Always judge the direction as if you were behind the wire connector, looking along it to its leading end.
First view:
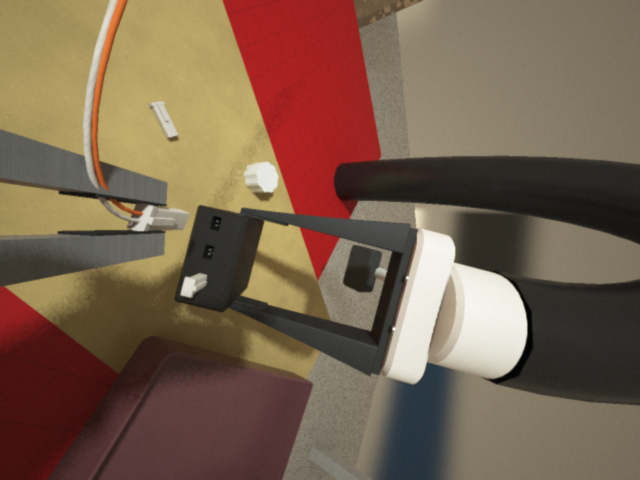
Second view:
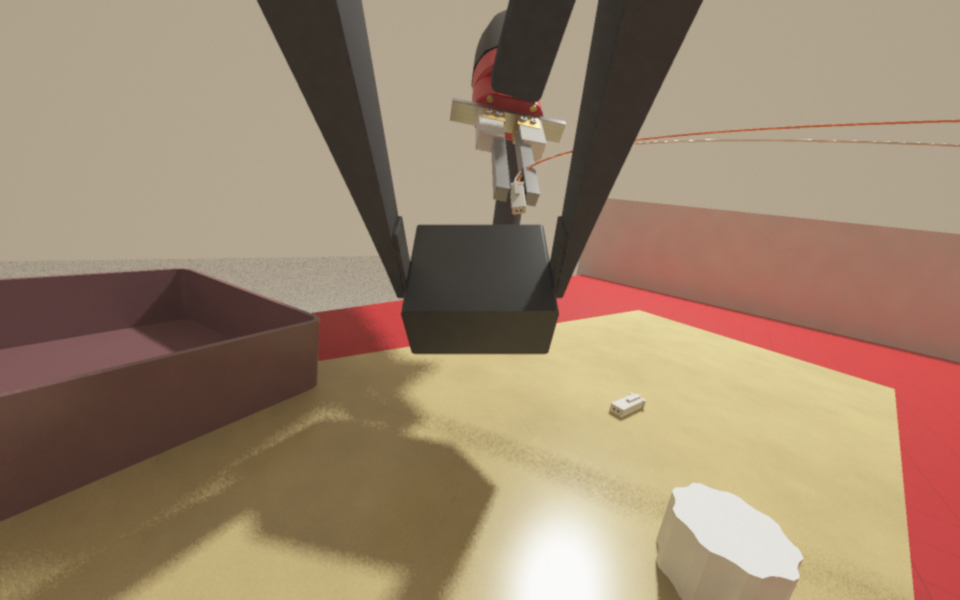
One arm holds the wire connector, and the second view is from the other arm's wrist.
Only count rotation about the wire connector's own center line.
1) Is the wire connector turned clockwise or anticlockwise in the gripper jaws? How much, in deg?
clockwise, 19°
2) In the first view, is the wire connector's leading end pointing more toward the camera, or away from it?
away
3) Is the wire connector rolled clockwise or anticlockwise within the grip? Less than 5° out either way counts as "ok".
clockwise
